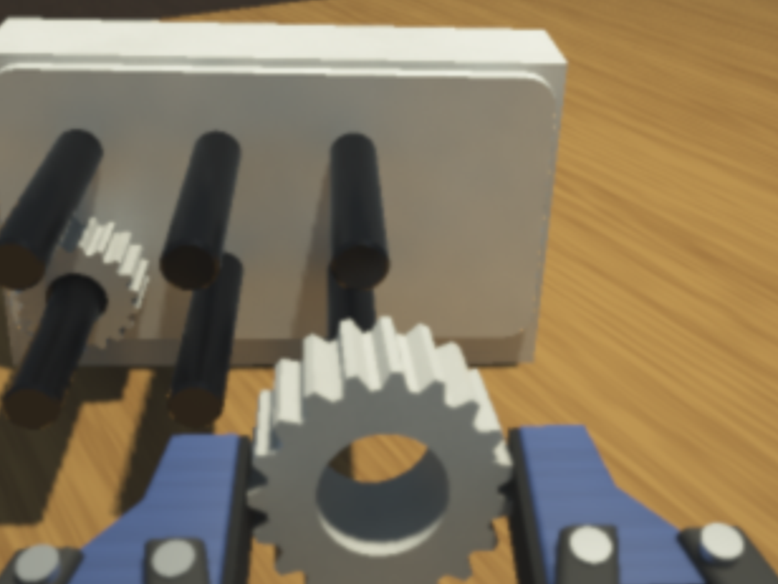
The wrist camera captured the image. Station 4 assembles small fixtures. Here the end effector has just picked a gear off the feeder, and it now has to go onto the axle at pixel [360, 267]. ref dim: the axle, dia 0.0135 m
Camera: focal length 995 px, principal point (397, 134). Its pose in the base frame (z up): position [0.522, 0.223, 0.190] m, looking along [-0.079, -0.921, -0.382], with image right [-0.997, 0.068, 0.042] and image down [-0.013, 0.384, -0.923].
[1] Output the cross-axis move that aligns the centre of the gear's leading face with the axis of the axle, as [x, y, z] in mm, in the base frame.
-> [-1.4, 0.0, -20.0]

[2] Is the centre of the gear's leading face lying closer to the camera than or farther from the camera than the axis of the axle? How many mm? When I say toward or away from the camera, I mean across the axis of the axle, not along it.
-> closer, 20 mm

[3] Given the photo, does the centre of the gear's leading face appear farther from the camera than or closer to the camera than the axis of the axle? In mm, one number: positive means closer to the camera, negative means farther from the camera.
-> 20

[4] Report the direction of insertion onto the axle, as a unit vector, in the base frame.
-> [0.00, -1.00, 0.00]

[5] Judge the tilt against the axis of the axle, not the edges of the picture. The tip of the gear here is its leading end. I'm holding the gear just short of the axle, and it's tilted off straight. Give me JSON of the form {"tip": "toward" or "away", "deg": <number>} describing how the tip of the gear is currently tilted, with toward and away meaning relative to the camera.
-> {"tip": "away", "deg": 9}

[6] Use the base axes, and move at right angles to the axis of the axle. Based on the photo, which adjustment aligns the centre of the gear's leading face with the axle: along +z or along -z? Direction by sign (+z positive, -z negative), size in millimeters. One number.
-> -20

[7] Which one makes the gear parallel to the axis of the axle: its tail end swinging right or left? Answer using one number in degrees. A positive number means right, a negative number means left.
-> -2

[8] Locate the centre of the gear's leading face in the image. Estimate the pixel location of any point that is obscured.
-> (373, 428)

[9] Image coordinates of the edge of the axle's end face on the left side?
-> (335, 269)

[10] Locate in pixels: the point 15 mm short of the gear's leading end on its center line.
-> (382, 487)

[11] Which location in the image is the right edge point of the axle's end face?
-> (385, 265)

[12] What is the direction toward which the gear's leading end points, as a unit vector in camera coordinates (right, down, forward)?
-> [-0.10, -0.22, 0.97]

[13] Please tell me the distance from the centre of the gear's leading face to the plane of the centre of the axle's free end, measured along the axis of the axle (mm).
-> 80 mm

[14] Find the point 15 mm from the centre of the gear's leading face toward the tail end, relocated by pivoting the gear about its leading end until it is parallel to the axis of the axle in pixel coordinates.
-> (378, 504)

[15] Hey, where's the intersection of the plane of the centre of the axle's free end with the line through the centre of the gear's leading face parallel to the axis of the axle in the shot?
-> (356, 187)
